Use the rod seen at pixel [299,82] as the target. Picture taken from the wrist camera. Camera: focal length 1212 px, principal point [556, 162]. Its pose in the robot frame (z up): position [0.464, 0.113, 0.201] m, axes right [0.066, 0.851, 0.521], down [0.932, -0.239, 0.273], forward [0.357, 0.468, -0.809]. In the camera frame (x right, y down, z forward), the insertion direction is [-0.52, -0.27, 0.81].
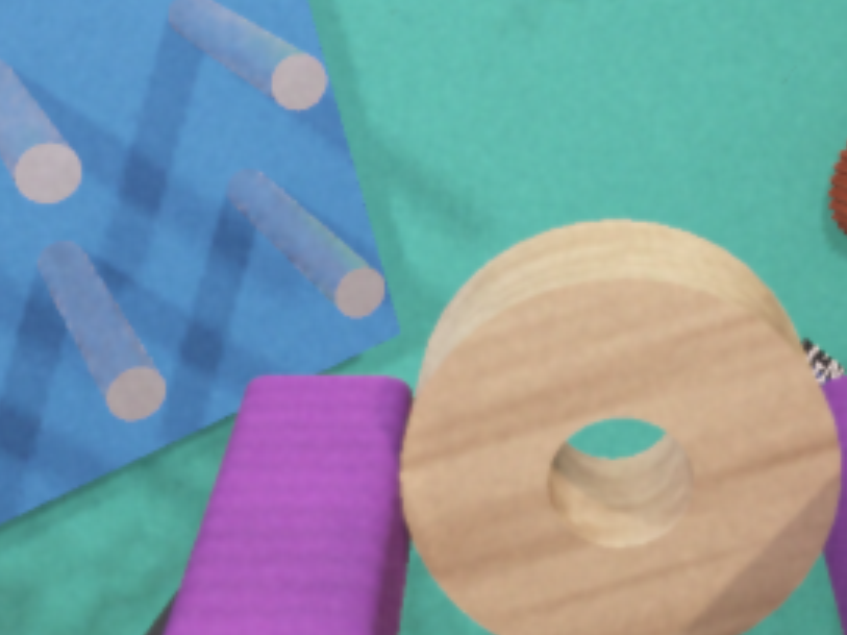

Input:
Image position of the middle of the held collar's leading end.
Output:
[613, 401]

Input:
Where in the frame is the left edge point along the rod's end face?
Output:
[271, 86]

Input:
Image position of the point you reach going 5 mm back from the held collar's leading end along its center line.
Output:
[617, 444]

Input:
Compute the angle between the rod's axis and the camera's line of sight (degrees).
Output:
24°

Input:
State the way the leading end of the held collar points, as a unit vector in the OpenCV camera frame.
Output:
[0.00, -0.29, 0.96]

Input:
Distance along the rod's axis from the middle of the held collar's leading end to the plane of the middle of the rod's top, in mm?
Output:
88 mm

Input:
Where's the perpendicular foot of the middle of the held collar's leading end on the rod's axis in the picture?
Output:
[771, 378]

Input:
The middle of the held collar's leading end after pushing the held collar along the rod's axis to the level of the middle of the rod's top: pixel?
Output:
[197, 80]

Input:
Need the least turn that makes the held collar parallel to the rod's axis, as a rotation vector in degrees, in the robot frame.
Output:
[-31, 4, 0]

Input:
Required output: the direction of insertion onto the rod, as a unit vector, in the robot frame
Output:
[0.00, 0.00, -1.00]

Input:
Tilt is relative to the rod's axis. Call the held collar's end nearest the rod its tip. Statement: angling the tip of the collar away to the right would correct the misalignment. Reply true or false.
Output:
false

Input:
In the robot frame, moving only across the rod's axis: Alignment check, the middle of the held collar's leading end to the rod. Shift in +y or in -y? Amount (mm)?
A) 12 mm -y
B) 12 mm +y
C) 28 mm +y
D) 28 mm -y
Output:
B

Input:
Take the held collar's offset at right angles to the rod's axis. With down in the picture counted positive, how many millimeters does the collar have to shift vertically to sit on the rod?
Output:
2 mm

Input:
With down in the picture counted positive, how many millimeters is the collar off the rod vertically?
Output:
-2 mm
